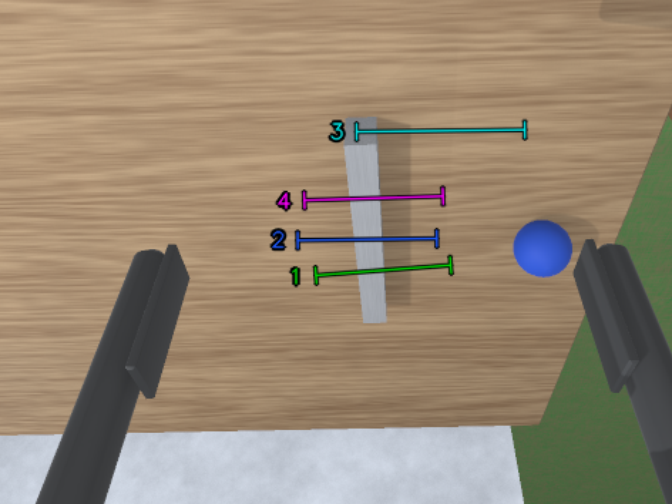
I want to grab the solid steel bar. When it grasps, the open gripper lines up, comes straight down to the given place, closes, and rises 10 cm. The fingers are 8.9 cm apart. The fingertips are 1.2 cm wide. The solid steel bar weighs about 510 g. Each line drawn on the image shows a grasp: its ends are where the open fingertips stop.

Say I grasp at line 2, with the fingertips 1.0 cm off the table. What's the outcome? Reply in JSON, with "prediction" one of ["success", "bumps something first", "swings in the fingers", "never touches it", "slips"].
{"prediction": "success"}
